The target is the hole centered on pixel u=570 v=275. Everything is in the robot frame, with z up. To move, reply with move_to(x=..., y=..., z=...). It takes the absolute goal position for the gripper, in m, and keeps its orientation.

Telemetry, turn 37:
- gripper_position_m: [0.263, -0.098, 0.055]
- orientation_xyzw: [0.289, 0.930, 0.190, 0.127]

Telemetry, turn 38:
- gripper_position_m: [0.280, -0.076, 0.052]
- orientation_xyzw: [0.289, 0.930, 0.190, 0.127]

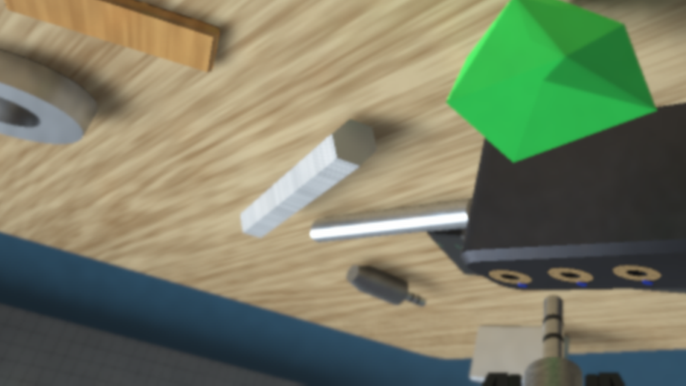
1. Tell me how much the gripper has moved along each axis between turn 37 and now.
[0.017, 0.022, -0.003]
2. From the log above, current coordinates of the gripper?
[0.280, -0.076, 0.052]
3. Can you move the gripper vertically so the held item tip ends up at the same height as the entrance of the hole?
move_to(x=0.280, y=-0.076, z=0.044)
